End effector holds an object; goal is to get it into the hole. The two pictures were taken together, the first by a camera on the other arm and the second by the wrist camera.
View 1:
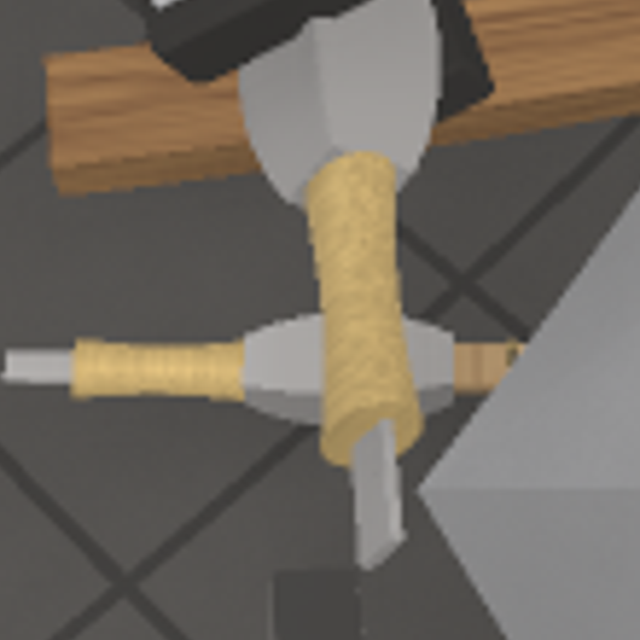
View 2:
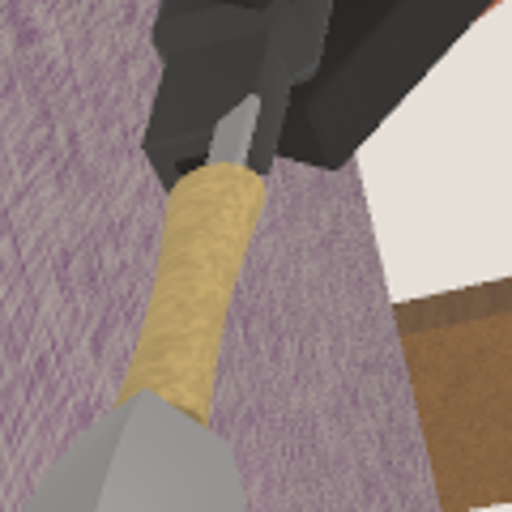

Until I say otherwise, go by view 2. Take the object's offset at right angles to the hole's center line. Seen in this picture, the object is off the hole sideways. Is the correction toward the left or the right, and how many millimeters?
Toward the left, 1.4 mm

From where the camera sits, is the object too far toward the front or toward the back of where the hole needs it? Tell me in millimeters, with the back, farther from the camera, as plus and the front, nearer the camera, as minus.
-5.4 mm

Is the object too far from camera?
No

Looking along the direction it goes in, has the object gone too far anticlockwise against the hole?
Yes

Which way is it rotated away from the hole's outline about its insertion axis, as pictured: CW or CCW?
CCW
